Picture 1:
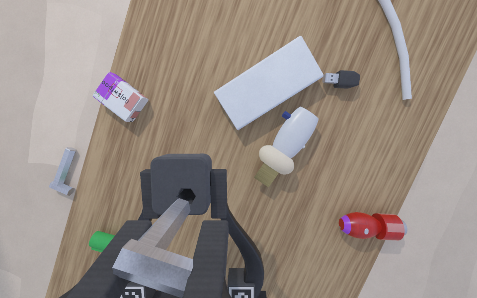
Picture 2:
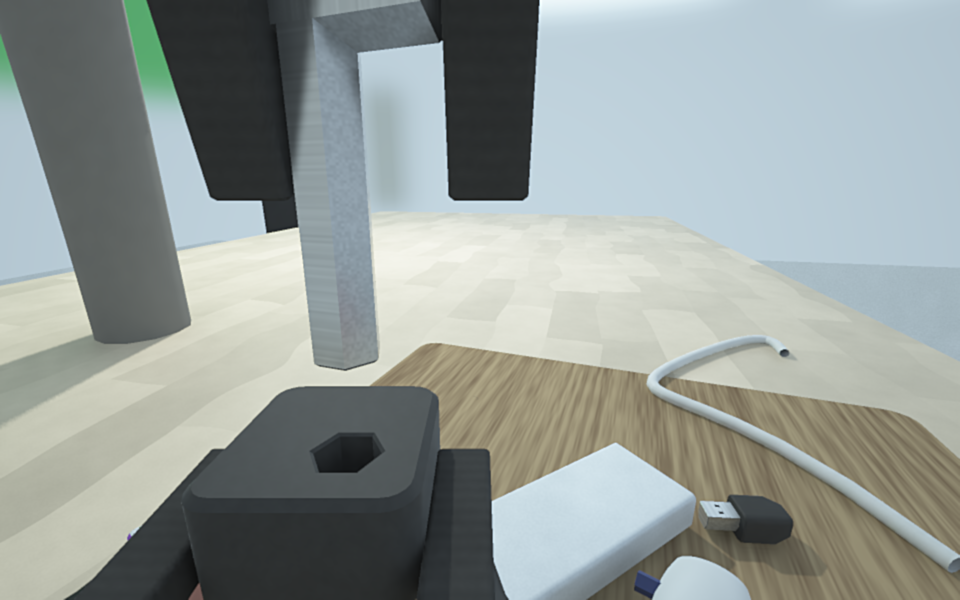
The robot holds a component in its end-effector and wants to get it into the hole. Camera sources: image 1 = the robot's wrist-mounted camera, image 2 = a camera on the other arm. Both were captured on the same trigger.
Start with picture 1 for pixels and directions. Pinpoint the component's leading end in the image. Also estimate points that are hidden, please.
[181, 207]

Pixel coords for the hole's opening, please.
[186, 196]

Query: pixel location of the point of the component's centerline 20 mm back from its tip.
[166, 226]

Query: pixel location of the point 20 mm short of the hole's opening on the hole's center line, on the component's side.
[174, 210]

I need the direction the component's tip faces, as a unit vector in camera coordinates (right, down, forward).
[0.01, -0.08, 1.00]

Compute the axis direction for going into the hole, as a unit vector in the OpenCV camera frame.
[0.01, -0.08, 1.00]

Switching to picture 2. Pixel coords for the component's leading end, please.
[349, 358]

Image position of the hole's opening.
[347, 451]

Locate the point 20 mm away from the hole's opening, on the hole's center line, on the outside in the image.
[334, 321]

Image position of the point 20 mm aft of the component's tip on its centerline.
[335, 209]

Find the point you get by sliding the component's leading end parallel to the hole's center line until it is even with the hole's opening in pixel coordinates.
[357, 452]

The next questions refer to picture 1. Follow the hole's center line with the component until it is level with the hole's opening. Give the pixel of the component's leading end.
[189, 197]

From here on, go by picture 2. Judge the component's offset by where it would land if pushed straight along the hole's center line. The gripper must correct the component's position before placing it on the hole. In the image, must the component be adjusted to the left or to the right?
To the left

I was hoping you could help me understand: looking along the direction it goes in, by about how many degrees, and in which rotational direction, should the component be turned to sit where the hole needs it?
19° counterclockwise

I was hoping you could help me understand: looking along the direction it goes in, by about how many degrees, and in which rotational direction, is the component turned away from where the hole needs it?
19° clockwise

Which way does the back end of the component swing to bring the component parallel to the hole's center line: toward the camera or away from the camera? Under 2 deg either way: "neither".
neither

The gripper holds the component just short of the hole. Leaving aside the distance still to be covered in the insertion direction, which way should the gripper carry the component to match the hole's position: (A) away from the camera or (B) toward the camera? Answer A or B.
A

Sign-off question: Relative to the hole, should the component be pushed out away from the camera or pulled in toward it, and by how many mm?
Out away from the camera, 1 mm

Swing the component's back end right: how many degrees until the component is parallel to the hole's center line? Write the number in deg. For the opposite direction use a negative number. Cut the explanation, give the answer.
0
